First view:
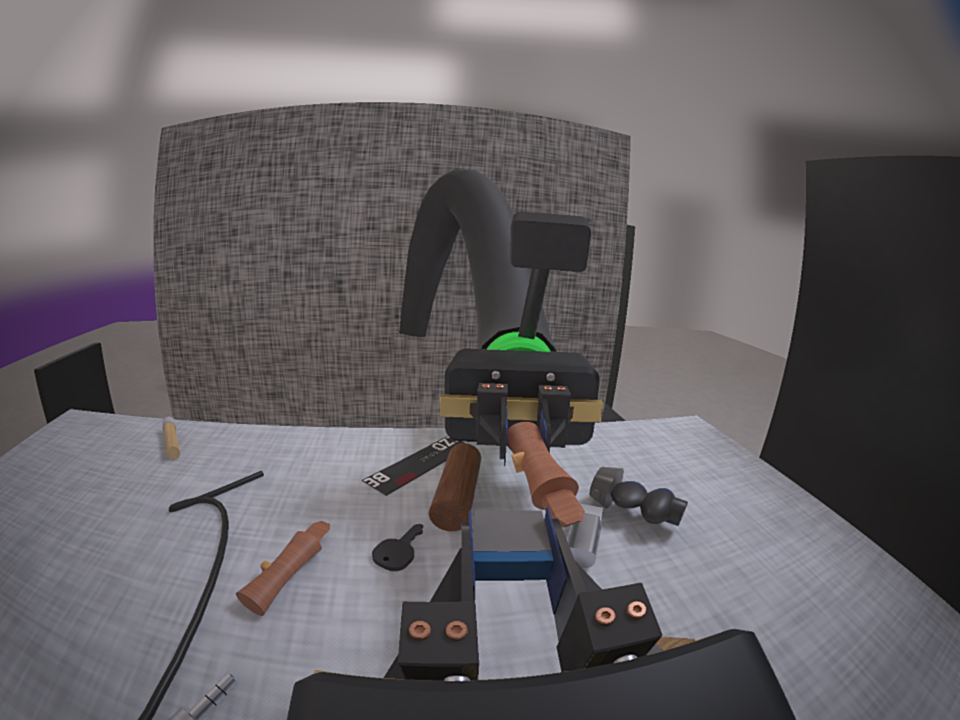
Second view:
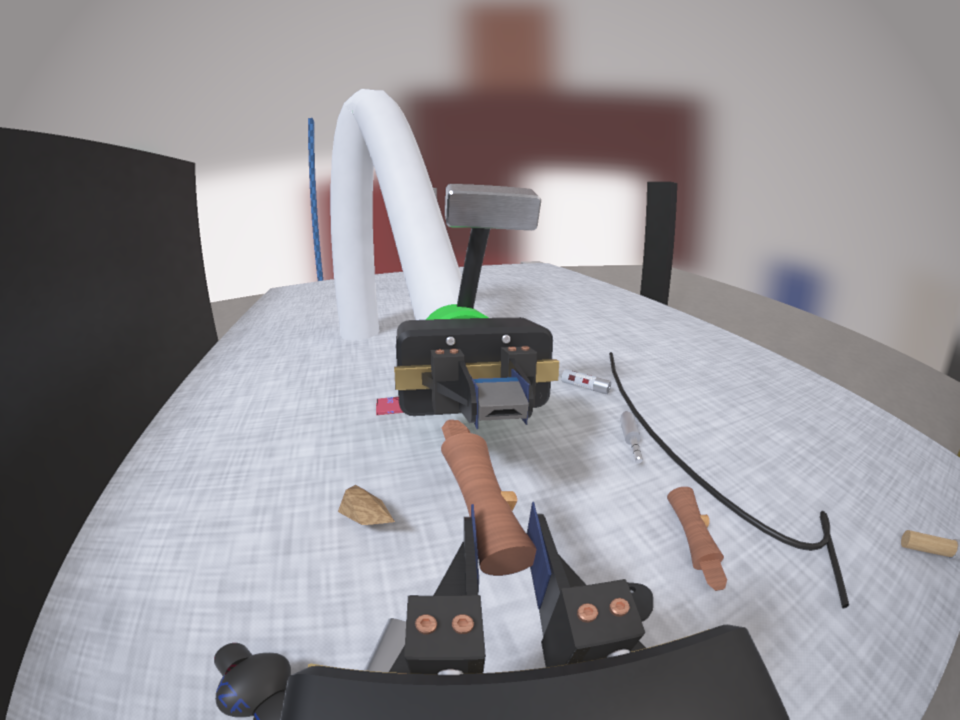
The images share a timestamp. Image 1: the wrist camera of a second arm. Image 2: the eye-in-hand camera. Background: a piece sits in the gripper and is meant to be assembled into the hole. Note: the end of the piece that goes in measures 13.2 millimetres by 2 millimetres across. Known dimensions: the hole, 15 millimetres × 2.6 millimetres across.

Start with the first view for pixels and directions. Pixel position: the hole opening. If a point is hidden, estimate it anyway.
[507, 519]
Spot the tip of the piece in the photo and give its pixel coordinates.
[572, 523]
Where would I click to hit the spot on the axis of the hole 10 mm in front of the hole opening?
[506, 503]
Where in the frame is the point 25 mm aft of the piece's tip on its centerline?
[552, 487]
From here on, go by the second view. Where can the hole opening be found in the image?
[504, 412]
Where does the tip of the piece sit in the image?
[453, 420]
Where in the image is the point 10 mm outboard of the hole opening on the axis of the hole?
[508, 425]
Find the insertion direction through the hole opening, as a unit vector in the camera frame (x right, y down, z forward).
[-0.13, -0.43, 0.89]
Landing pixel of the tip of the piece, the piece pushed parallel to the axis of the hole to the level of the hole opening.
[453, 419]
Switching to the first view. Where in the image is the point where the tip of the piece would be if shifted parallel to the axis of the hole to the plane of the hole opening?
[573, 524]
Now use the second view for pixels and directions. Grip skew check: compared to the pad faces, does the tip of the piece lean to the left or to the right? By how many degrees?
Left, 12 degrees
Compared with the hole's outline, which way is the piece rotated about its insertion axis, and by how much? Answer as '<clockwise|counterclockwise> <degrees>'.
clockwise 15
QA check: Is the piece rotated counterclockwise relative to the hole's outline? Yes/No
No
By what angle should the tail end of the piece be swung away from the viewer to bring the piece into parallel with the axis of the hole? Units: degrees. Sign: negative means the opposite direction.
-2
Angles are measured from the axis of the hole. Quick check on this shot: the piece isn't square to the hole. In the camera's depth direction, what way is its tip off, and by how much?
Toward the camera, 2°
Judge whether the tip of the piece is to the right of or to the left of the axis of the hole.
Left
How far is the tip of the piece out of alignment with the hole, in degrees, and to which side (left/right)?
8 degrees, left
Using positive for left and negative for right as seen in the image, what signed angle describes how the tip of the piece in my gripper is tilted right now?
8°
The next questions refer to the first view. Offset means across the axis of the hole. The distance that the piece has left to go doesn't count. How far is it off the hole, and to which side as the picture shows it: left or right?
21.7 mm to the right
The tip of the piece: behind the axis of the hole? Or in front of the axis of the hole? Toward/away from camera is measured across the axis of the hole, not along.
Behind
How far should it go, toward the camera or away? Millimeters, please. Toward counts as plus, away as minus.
+8.7 mm
